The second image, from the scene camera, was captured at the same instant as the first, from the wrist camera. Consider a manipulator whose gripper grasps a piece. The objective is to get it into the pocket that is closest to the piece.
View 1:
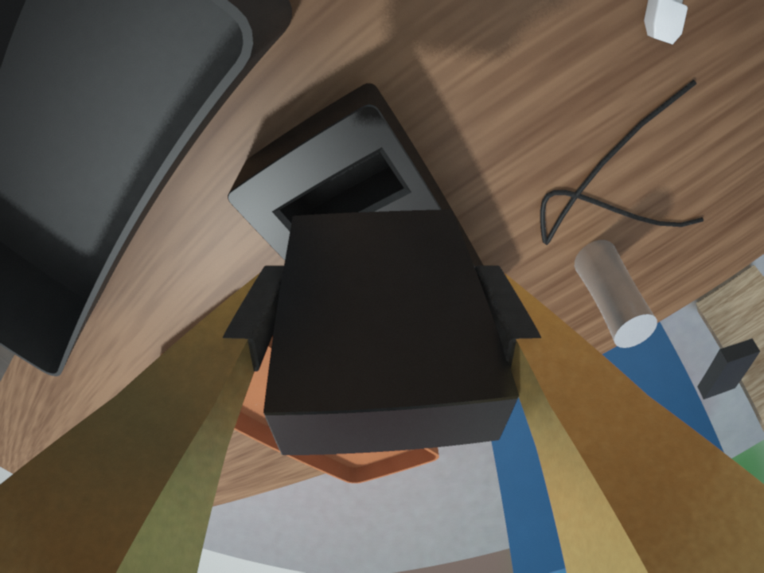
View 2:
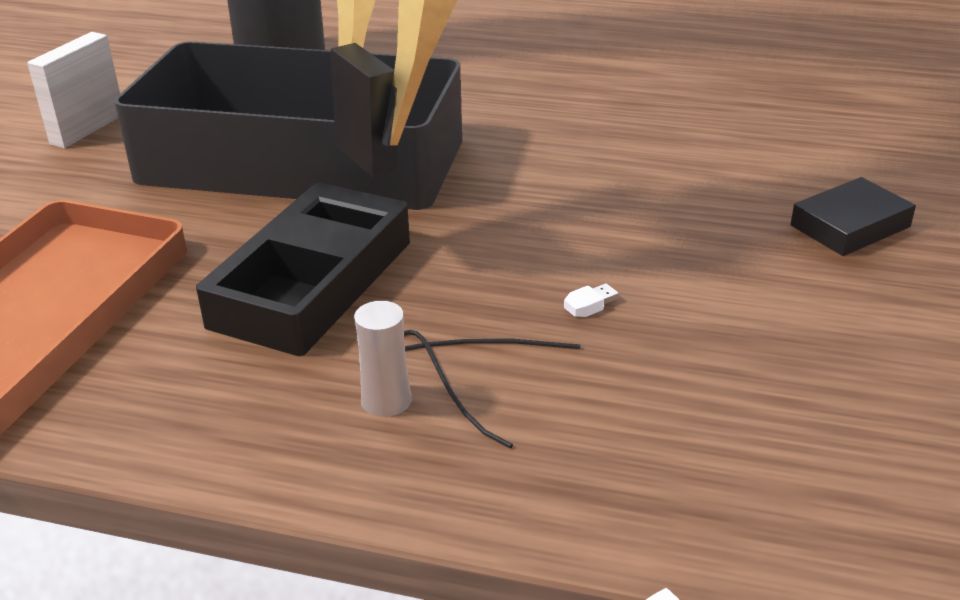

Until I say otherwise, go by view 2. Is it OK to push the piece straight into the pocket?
Not yet. Tilt the piece's tail end 2.5° to the left, pivoting on its leading end. Roll it 30.7° anticlockwise, as seen from its tail end. Shift the piece 16.3 mm to the left and 5.6 mm away from the viewer. Then slide it straight in.

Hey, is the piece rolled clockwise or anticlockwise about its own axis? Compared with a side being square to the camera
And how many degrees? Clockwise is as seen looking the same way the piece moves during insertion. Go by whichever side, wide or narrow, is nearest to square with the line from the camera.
28.8° anticlockwise
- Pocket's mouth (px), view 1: [340, 201]
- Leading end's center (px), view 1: [373, 235]
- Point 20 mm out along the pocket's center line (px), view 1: [337, 231]
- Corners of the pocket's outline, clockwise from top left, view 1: [278, 212], [380, 154], [404, 190], [305, 243]
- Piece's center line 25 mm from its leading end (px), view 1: [379, 293]
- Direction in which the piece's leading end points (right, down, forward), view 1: [-0.07, -0.66, 0.75]
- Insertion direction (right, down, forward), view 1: [-0.03, -0.68, 0.73]
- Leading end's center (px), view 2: [366, 158]
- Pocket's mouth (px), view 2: [344, 212]
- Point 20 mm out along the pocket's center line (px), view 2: [341, 184]
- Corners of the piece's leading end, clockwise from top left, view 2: [335, 146], [359, 139], [397, 170], [372, 178]
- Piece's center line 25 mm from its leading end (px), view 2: [364, 120]
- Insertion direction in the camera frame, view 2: [0.02, 0.82, 0.58]
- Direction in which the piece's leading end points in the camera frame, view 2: [-0.03, 0.80, 0.59]
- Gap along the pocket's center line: 39.2 mm
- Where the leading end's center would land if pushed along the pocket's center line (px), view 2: [370, 215]
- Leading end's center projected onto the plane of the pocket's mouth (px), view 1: [371, 172]
